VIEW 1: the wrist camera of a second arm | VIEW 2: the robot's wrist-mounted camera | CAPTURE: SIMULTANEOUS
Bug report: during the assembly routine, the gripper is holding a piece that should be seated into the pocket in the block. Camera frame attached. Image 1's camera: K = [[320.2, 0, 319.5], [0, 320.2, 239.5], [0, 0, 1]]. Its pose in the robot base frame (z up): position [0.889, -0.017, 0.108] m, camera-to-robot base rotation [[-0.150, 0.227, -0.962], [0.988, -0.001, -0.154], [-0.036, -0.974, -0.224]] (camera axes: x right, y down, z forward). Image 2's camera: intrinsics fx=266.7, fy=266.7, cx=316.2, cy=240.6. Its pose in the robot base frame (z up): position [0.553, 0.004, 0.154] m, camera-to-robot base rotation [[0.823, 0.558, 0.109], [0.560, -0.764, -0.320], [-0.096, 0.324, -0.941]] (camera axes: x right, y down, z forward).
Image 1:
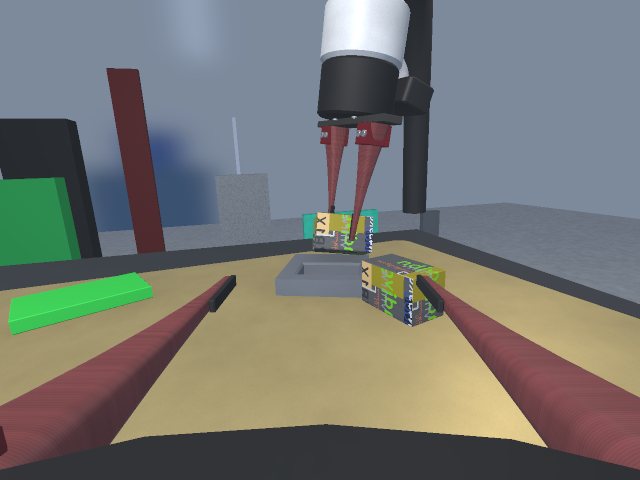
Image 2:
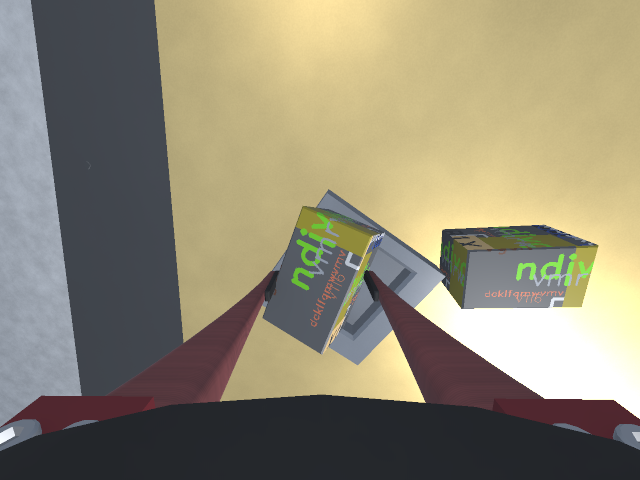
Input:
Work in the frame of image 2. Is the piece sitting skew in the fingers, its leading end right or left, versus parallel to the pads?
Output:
Right
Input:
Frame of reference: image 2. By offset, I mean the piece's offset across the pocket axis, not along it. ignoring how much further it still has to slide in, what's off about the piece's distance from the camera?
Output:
it's too close
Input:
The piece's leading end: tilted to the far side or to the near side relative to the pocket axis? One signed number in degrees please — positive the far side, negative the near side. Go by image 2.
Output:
16
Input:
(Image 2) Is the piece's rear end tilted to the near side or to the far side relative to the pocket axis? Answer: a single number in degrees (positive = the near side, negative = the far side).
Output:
16
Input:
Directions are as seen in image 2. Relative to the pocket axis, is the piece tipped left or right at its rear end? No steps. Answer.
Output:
Left
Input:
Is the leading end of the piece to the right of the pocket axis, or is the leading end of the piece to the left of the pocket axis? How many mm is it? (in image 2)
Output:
Left, 11.5 mm
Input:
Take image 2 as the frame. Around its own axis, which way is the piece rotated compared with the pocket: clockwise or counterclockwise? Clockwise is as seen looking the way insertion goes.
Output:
Counterclockwise
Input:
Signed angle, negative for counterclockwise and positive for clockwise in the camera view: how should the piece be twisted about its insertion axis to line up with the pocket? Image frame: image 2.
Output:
16°
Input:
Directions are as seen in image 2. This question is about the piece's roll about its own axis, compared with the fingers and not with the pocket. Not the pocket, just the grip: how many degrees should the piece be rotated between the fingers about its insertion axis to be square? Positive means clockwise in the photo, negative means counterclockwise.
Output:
-22°
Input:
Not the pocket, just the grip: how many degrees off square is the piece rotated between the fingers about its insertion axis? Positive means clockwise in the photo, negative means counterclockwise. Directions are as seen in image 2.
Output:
22°
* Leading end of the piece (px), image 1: [340, 252]
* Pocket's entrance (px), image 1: [329, 268]
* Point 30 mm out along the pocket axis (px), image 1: [328, 236]
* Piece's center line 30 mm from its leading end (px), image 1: [342, 222]
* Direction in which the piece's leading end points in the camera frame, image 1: [-0.06, 0.99, -0.14]
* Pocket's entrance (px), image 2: [359, 292]
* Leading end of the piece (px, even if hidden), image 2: [337, 267]
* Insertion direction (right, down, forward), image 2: [0.10, -0.32, 0.94]
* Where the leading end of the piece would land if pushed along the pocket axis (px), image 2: [337, 260]
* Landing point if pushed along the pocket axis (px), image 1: [340, 261]
